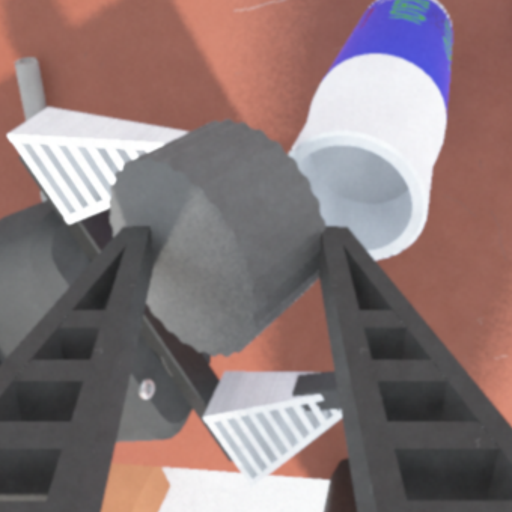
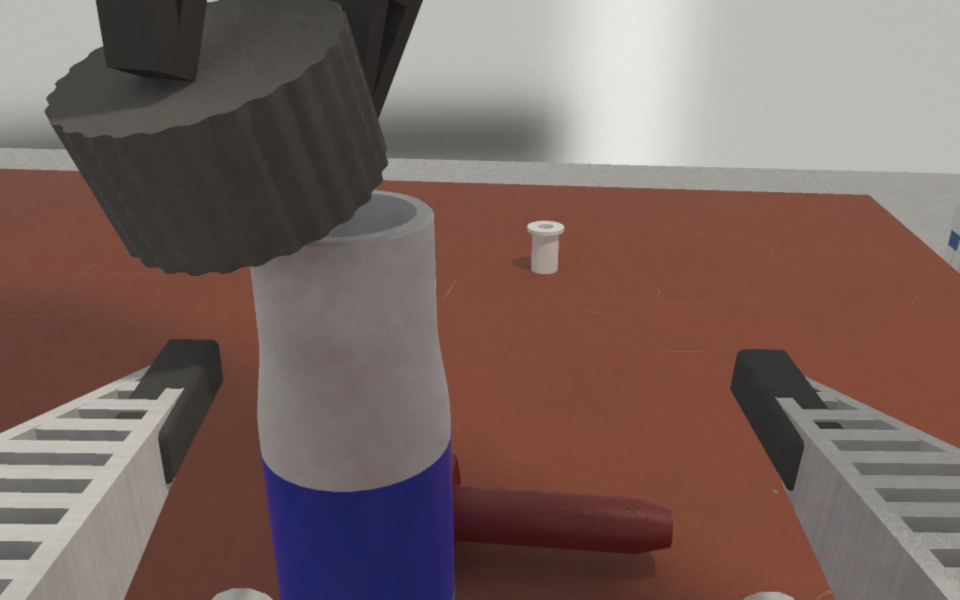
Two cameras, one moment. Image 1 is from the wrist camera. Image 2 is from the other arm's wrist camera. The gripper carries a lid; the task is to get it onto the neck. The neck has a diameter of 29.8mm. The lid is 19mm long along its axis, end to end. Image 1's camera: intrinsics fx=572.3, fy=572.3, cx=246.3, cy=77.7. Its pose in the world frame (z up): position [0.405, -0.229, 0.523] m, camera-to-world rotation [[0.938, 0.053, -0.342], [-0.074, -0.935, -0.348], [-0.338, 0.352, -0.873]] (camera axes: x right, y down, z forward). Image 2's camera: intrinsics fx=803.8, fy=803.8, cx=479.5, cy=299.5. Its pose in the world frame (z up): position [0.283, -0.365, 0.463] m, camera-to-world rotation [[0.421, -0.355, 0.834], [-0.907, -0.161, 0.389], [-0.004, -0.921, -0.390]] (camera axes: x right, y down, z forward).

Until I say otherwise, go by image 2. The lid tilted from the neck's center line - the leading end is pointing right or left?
Right
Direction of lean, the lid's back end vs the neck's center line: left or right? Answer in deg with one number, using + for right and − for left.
-14
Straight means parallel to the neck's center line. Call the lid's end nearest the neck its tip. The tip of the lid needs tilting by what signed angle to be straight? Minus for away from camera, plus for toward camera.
+16°
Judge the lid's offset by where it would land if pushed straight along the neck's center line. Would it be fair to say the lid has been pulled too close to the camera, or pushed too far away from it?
pulled
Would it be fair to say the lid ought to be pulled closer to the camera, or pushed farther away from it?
pushed
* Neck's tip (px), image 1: [349, 199]
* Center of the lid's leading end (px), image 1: [248, 208]
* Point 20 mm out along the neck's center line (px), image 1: [327, 263]
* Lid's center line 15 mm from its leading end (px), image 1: [192, 245]
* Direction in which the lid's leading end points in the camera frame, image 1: [0.66, -0.28, 0.70]
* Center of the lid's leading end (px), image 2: [256, 186]
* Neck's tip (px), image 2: [340, 213]
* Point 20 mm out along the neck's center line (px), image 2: [331, 85]
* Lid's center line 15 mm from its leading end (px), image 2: [212, 87]
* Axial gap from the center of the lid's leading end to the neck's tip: 8.7 mm
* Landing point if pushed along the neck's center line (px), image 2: [263, 246]
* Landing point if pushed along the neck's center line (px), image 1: [262, 185]
